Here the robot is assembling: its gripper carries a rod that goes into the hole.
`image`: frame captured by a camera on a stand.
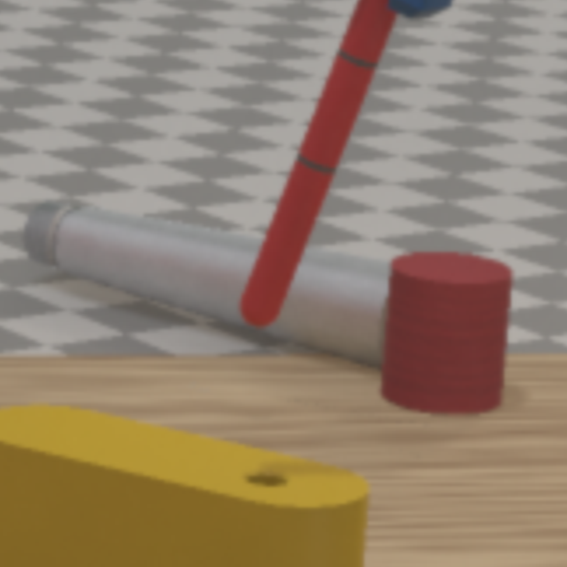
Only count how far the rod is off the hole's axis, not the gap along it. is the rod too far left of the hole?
yes
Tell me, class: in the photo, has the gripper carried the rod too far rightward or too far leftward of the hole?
It has carried it too far leftward.
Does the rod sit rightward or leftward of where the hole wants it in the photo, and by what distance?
Leftward, 3 mm
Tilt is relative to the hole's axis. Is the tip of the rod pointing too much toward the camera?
No
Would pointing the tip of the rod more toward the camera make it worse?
No
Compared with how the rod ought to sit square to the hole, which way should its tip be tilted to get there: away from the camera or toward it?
Toward it
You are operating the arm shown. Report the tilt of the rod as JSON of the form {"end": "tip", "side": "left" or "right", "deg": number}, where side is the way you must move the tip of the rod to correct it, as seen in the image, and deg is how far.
{"end": "tip", "side": "right", "deg": 17}
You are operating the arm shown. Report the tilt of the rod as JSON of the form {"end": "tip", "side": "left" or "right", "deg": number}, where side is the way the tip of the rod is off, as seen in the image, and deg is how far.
{"end": "tip", "side": "left", "deg": 17}
